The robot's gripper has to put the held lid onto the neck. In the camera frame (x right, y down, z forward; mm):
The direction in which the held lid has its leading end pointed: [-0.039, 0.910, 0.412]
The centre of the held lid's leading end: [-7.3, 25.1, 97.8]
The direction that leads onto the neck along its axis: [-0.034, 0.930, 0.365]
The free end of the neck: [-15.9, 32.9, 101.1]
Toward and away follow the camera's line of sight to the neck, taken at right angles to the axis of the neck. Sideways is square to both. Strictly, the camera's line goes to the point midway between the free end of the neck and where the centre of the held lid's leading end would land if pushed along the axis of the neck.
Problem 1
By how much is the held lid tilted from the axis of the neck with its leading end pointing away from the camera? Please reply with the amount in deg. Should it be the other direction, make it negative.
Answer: 3
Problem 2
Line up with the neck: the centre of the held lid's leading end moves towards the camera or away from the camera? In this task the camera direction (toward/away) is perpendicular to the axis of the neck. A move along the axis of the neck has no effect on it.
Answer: away
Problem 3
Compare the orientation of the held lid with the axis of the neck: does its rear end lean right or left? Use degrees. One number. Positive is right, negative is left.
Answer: 0
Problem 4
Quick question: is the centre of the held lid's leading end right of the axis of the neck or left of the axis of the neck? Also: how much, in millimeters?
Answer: right, 8 mm
